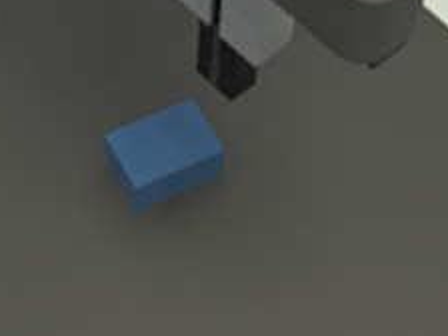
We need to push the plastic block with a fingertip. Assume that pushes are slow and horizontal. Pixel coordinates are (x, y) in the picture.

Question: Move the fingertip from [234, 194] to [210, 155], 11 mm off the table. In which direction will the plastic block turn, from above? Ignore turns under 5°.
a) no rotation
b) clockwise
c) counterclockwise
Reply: c
